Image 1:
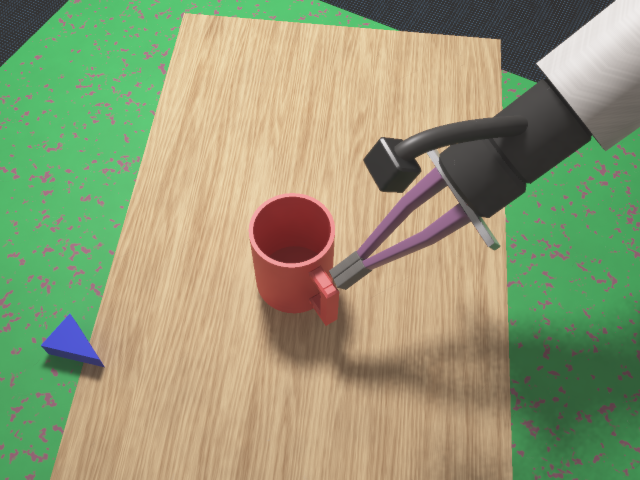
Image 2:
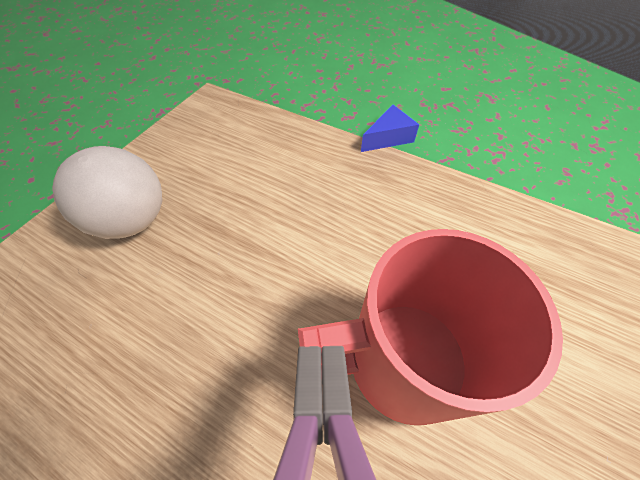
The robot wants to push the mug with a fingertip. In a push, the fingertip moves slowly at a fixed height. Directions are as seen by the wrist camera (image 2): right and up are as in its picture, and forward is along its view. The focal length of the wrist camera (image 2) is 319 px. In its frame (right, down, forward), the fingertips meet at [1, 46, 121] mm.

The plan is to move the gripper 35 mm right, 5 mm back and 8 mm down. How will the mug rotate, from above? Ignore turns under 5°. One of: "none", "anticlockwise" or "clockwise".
anticlockwise

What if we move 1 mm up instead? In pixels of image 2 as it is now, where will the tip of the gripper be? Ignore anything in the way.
[321, 358]

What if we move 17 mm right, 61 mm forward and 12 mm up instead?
[350, 299]
